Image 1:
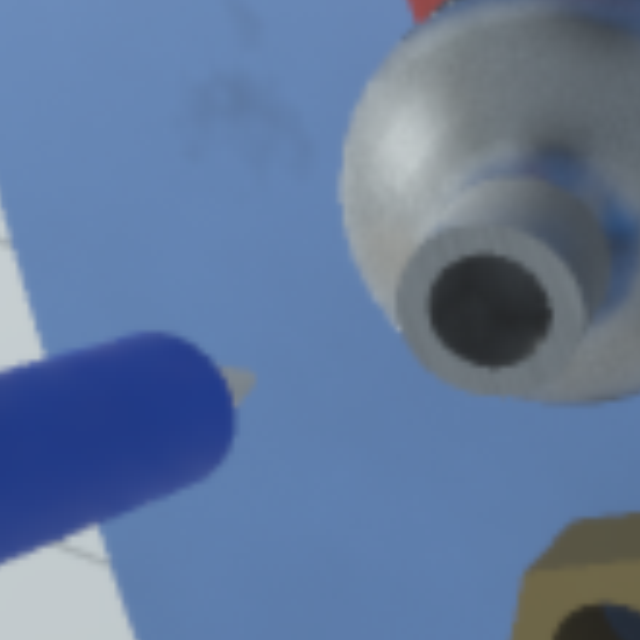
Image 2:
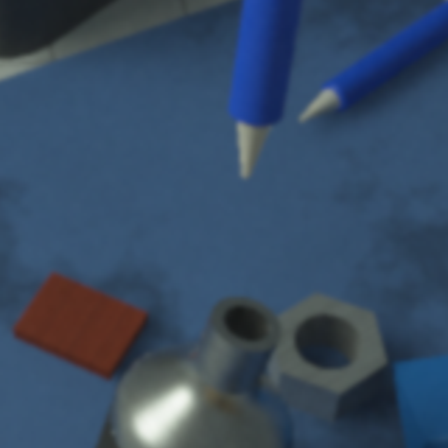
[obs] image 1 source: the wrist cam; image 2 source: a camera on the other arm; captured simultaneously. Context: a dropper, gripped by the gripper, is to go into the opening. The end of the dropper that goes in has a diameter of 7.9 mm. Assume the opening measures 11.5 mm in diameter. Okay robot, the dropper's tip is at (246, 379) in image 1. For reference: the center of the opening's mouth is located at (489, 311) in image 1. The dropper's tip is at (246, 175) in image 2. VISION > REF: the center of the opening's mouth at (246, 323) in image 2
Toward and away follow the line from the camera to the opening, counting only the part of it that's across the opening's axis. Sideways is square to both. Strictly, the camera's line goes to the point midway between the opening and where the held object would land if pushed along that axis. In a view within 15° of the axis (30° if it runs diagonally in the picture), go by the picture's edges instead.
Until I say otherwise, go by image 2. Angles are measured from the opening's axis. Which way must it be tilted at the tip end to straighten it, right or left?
left
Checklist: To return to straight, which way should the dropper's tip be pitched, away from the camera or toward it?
The tip should be pitched 6° away from the camera.
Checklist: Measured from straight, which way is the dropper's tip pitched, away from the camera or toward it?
The tip is pitched 6° toward the camera.
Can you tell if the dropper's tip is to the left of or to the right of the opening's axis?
left
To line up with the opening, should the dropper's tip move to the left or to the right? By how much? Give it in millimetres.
12.8 mm right
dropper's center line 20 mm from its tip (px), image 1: (135, 419)
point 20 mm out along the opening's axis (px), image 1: (442, 385)
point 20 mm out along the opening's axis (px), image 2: (271, 265)
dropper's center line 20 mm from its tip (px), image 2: (258, 95)
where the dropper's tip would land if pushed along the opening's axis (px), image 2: (196, 301)
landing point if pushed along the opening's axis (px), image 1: (374, 230)
